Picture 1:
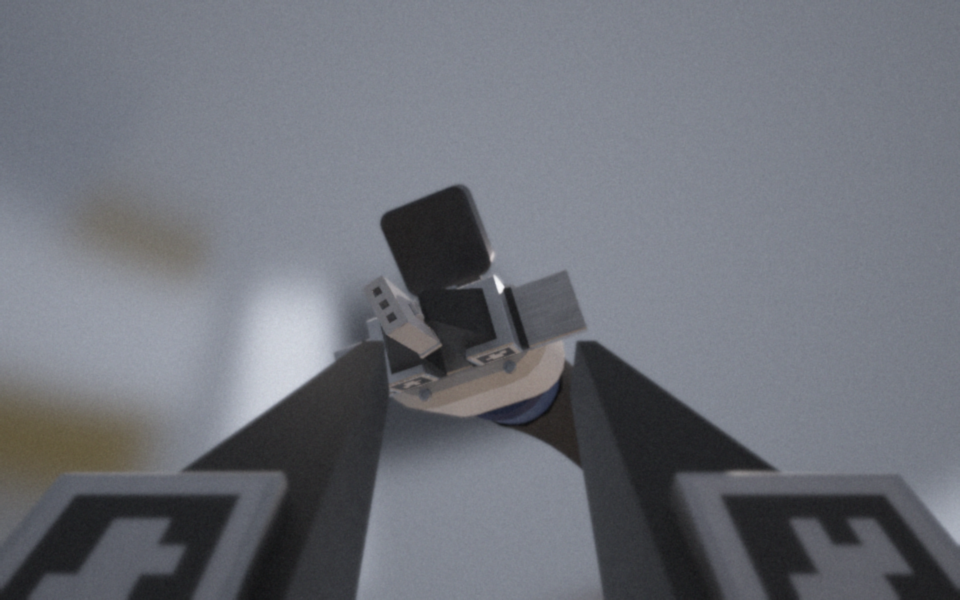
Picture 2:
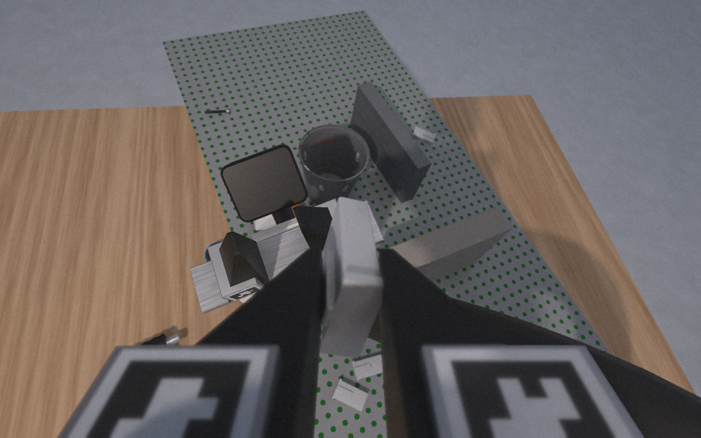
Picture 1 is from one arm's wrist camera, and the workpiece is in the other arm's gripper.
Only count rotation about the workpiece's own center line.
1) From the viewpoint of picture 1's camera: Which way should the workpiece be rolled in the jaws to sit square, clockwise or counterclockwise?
Clockwise
